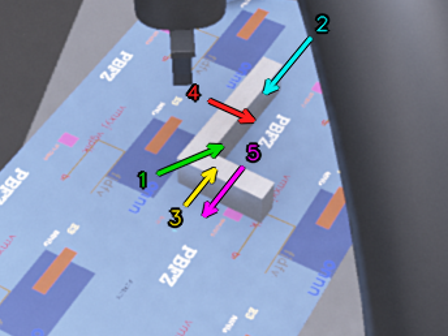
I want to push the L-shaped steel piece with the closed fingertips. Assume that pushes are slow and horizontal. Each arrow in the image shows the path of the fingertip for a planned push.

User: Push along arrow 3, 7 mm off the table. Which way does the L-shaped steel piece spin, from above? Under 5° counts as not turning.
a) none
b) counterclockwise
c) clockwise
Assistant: a
